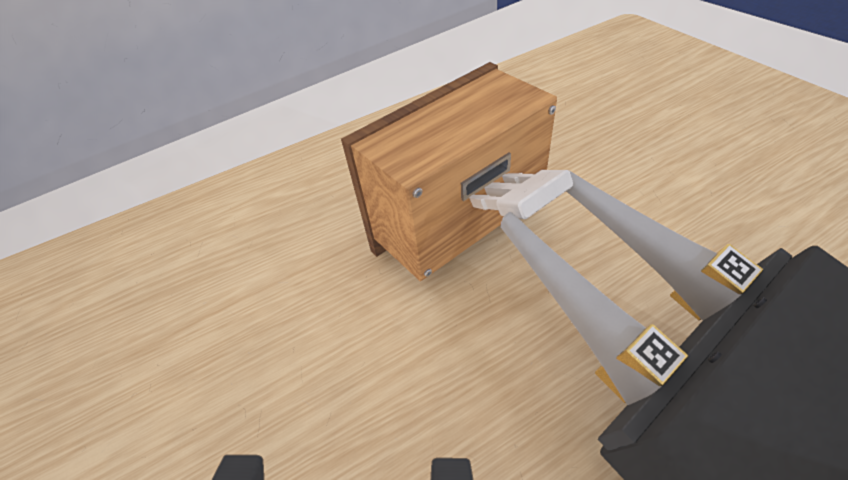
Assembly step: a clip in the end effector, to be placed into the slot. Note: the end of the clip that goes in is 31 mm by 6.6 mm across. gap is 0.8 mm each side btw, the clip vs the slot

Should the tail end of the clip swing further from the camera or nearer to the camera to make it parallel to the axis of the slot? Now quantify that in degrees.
26° further
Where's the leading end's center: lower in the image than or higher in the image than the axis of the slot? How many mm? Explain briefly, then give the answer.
Leading end at [489, 190], slot at [487, 177]
Gap along the axis ≈ 4.5 mm
Pushed straight in, it lands at [484, 186]
Its miss has a component of 9.5 px toward the bottom of the picture
Scale that way ≈ 1.8 px/mm
Offset = 9.5 / 1.8 = 5.3 mm
=> 5.3 mm lower
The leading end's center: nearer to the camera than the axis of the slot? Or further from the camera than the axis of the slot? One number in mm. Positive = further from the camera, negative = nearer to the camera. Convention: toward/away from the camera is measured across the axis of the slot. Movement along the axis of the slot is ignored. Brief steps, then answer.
Leading end at [489, 190], slot at [487, 177]
Gap along the axis ≈ 4.5 mm
Pushed straight in, it lands at [484, 186]
Its miss has a component of 2.5 px further from the camera
Scale that way ≈ 0.94 px/mm
Offset = 2.5 / 0.94 = 2.7 mm
=> 2.7
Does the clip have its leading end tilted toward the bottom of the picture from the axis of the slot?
Yes
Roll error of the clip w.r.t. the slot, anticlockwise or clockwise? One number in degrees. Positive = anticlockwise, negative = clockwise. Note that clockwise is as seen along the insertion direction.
1
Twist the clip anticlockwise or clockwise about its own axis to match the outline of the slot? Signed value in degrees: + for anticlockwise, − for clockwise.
-1
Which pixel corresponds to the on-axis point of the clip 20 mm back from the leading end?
[512, 191]
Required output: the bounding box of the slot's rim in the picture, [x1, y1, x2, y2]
[466, 158, 508, 196]
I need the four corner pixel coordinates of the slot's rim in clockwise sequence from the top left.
[466, 185], [508, 158], [507, 169], [466, 196]
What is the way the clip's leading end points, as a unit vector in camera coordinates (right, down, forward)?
[-0.47, -0.14, 0.87]
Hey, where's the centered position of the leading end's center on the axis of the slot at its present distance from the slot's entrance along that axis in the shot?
[493, 180]
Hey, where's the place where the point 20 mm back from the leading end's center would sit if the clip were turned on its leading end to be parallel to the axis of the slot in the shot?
[516, 207]
